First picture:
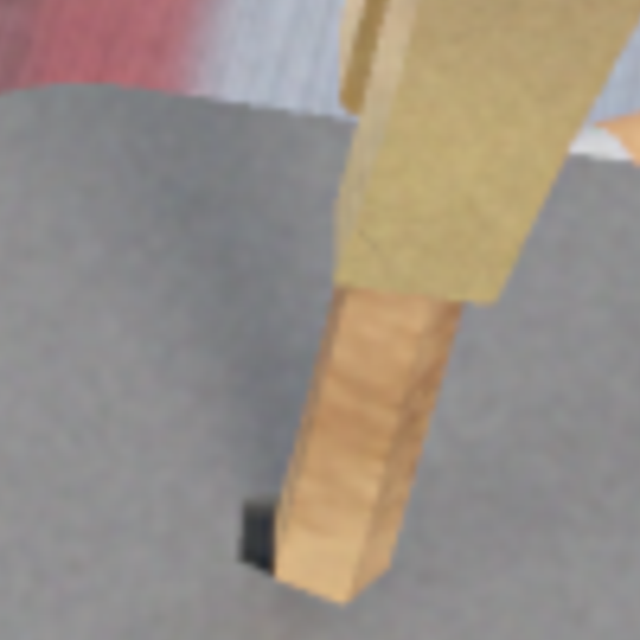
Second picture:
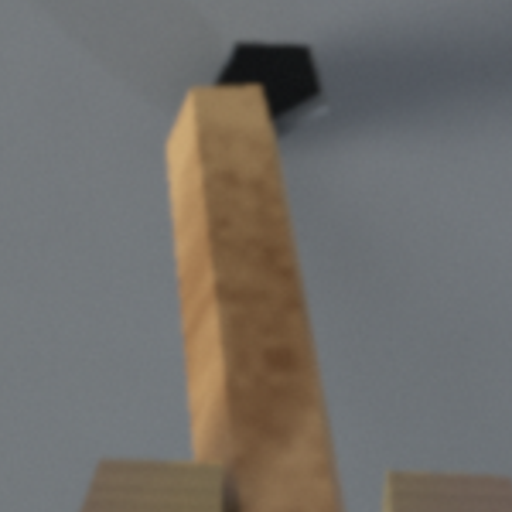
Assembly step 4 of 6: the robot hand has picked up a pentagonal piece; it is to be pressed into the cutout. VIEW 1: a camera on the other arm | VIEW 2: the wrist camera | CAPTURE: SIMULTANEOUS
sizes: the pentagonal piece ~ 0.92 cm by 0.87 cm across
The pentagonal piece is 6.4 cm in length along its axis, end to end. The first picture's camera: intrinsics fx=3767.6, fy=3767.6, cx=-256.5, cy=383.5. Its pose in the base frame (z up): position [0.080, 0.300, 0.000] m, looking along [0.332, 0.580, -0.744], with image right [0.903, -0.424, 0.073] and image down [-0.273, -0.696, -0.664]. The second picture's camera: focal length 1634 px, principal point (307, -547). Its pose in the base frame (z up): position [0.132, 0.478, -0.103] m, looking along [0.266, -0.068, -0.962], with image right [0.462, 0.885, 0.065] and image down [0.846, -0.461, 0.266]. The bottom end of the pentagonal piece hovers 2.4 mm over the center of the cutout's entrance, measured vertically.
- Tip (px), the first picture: (325, 558)
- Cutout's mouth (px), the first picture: (295, 537)
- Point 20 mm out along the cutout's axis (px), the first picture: (345, 363)
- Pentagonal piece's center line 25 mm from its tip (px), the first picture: (390, 317)
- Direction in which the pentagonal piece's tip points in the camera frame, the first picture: [-0.08, 0.72, 0.69]
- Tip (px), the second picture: (223, 127)
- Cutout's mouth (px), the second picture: (269, 89)
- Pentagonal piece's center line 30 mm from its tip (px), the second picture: (266, 433)
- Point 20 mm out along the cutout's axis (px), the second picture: (281, 268)
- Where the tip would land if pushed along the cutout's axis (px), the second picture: (222, 108)
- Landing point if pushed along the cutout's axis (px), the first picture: (319, 578)

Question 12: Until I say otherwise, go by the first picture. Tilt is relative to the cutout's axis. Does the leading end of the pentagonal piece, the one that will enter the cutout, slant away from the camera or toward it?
toward

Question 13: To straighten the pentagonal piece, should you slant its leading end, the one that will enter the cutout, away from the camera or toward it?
away

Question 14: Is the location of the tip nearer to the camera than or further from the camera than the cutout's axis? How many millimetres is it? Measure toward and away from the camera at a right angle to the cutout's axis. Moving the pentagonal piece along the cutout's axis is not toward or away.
Nearer, 3.3 mm

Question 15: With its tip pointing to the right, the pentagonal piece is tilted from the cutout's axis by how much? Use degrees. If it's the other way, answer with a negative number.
+1

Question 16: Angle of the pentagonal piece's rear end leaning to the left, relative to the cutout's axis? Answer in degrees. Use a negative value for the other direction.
+1

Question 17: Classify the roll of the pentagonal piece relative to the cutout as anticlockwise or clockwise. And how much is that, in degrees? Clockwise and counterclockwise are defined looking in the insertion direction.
Anticlockwise, 2°

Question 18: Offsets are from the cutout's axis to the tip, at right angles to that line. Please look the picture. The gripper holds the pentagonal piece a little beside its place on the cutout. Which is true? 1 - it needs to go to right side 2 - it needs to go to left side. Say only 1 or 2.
2

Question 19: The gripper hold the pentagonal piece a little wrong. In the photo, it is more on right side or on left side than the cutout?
Right side

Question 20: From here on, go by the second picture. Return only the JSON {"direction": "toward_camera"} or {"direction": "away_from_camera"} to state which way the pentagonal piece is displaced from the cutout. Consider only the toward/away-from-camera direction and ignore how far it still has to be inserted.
{"direction": "away_from_camera"}

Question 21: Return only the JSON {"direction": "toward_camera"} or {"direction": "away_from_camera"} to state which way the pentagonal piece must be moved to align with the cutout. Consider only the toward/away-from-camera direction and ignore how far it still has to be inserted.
{"direction": "toward_camera"}

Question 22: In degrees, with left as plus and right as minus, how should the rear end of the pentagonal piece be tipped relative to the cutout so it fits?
+4°

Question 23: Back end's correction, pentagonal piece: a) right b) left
b

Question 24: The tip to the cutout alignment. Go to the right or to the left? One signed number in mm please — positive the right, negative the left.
+4.0

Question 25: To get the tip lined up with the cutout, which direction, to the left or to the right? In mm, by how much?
Right, 4.0 mm
